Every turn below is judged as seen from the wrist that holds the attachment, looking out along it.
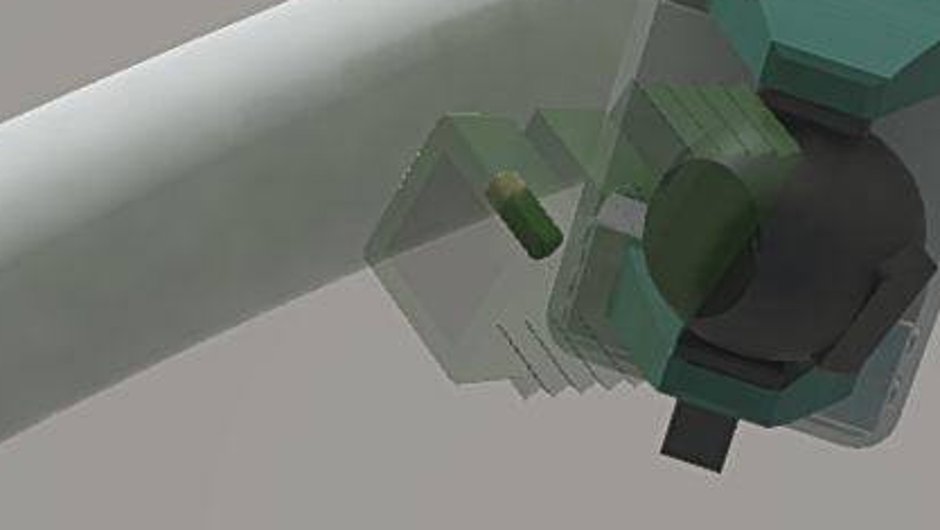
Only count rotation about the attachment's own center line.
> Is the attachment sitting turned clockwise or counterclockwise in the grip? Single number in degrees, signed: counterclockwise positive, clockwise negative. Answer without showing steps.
21

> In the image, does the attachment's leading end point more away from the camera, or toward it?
toward
